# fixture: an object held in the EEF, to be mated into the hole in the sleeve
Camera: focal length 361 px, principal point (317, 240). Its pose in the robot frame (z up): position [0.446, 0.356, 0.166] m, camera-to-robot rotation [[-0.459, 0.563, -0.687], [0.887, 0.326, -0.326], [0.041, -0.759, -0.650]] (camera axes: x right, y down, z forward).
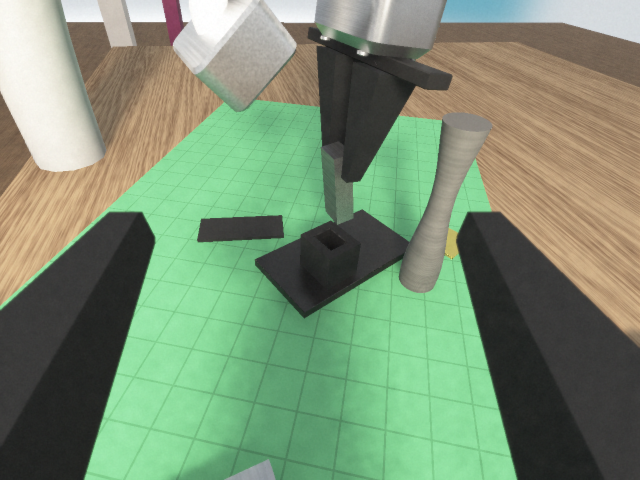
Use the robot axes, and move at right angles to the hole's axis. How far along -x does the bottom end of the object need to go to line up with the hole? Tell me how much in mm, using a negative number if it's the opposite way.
0
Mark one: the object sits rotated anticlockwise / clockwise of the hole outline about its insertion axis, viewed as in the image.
clockwise
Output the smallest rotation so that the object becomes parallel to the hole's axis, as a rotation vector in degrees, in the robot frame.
[-4, -6, 0]
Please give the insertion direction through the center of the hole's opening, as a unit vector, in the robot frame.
[0.00, 0.00, -1.00]
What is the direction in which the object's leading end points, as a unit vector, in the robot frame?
[-0.10, 0.07, -0.99]
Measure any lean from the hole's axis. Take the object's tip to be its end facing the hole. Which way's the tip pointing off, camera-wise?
Away from the camera.
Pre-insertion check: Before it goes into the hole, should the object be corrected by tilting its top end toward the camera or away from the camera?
Its top end should be tilted 4° away from the camera.
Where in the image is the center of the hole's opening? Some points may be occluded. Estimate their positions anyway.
(330, 238)
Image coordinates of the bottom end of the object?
(339, 214)
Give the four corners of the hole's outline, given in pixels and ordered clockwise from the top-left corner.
(314, 235), (329, 228), (346, 241), (331, 250)
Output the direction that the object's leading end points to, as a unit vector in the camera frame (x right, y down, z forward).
[0.07, 0.72, 0.69]
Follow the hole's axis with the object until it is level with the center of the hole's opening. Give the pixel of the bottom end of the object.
(336, 240)
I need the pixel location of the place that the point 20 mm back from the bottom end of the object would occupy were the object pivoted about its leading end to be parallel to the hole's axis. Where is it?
(341, 187)
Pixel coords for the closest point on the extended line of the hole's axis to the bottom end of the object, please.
(332, 213)
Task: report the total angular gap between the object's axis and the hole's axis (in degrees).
7
